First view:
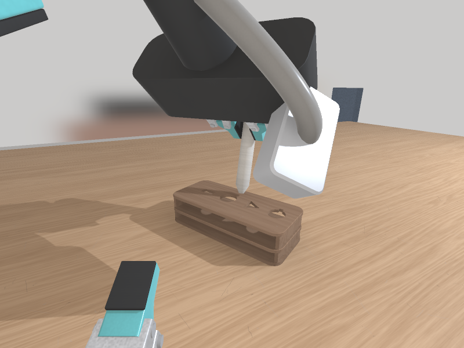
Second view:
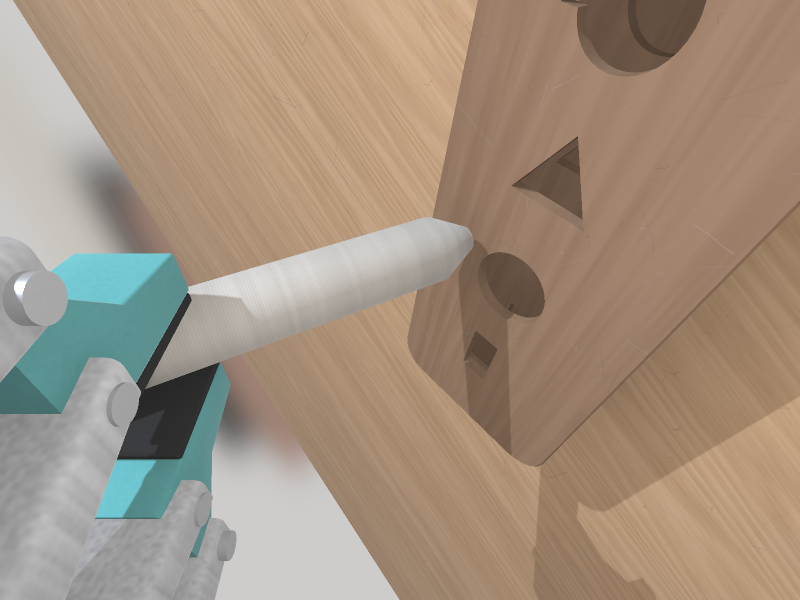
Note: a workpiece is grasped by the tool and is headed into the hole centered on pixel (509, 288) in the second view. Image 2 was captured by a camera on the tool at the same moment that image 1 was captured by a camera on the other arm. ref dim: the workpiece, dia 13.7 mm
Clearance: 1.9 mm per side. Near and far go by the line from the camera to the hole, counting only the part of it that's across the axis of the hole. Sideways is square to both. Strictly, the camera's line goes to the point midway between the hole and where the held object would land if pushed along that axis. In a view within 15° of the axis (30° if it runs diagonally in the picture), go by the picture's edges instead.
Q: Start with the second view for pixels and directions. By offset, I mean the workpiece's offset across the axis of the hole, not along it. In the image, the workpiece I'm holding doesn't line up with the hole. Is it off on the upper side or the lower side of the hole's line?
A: upper
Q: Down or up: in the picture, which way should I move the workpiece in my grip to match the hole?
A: down
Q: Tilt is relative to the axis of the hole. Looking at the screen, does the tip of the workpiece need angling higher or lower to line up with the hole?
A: Higher
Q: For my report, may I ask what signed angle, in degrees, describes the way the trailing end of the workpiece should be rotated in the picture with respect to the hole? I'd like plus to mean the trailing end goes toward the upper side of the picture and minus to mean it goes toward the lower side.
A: -12°
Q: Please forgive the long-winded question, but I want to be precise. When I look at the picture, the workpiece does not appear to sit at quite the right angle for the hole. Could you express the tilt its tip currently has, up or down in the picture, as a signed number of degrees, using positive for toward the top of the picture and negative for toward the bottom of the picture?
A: -12°
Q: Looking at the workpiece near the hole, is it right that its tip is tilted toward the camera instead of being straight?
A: Yes
